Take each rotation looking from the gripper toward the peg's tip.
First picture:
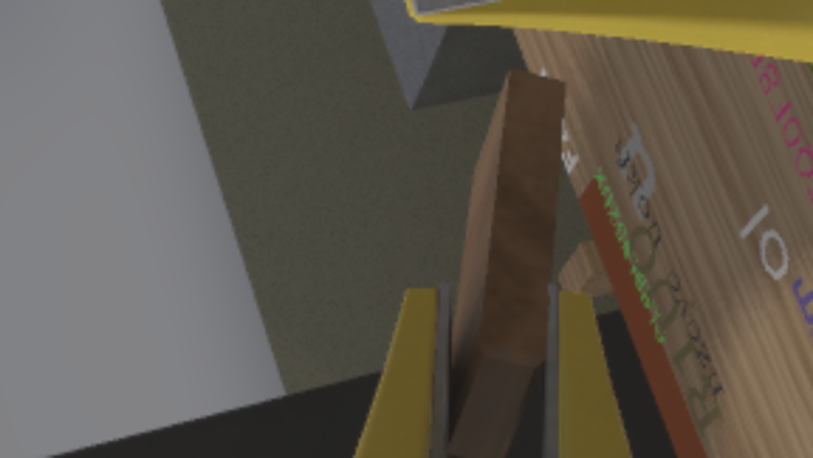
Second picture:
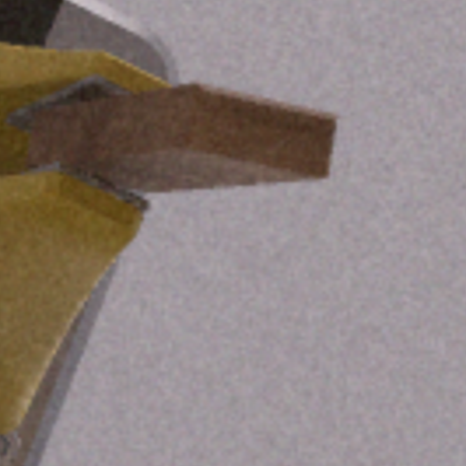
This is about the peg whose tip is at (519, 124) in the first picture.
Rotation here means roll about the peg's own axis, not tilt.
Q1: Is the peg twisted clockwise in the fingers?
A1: yes
